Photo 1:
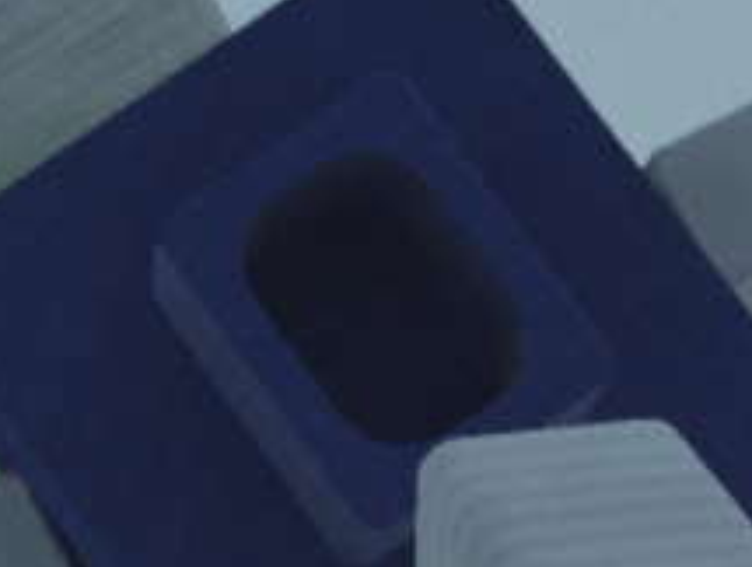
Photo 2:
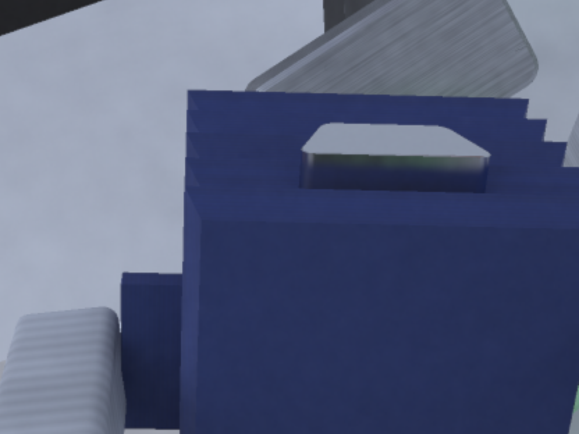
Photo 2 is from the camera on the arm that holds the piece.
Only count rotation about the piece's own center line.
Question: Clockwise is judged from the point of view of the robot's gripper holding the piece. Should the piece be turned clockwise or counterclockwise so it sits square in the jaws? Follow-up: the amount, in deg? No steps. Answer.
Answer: Counterclockwise, 8 degrees
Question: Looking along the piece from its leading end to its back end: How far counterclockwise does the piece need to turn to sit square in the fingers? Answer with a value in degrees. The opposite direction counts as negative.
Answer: -8
